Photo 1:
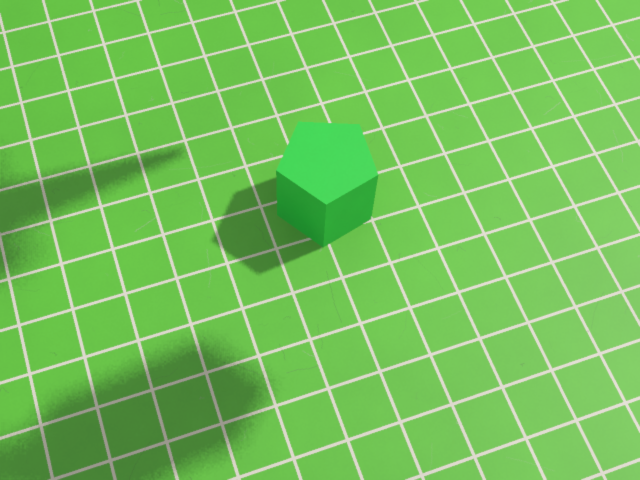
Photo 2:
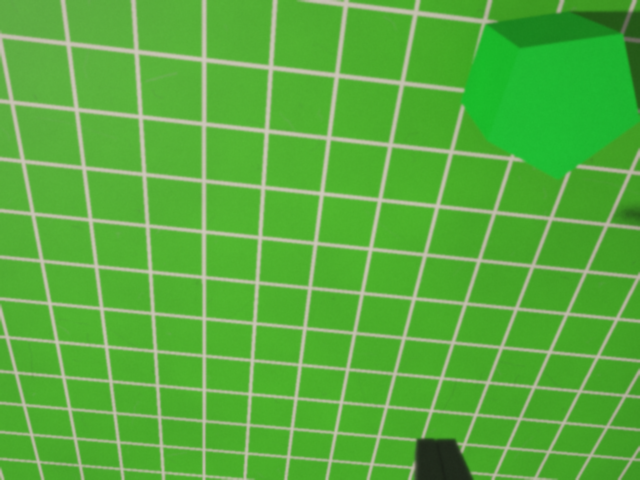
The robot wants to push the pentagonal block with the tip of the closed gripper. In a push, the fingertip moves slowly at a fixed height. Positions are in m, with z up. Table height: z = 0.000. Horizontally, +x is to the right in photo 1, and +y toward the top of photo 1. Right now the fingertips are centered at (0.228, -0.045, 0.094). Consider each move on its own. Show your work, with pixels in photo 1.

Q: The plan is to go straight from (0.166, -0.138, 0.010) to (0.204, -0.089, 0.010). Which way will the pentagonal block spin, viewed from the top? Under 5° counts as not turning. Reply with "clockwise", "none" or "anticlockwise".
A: Center of mass: (326, 182)
Path: (189, 287) to (300, 169)
Looking along the push, its line passes 0.013 m left of the center of mass.
Pushing on the left turns it clockwise.
Answer: clockwise

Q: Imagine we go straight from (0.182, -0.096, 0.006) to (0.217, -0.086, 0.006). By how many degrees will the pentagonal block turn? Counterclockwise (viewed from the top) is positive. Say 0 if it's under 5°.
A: Center of mass: (326, 182)
Path: (241, 191) to (334, 169)
Looking along the push, its line passes 0.011 m left of the center of mass.
Pushing on the left turns it clockwise.
Answer: -44

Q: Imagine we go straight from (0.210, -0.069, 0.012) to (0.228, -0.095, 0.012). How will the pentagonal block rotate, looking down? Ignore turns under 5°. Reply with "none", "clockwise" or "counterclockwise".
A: Center of mass: (326, 182)
Path: (315, 122) to (364, 181)
Looking along the push, its line passes 0.013 m left of the center of mass.
Pushing on the left turns it clockwise.
Answer: clockwise

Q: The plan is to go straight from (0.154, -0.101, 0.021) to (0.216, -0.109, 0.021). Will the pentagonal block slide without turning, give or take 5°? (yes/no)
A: Center of mass: (326, 182)
Path: (162, 178) to (333, 201)
Looking along the push, its line passes 0.011 m right of the center of mass.
Pushing on the right turns it counterclockwise.
Answer: no
